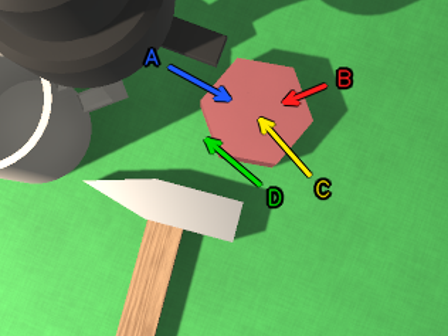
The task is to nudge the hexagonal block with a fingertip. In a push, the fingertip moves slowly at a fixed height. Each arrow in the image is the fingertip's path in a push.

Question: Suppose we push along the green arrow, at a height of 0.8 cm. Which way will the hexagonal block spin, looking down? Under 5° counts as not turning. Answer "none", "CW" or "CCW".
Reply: CW
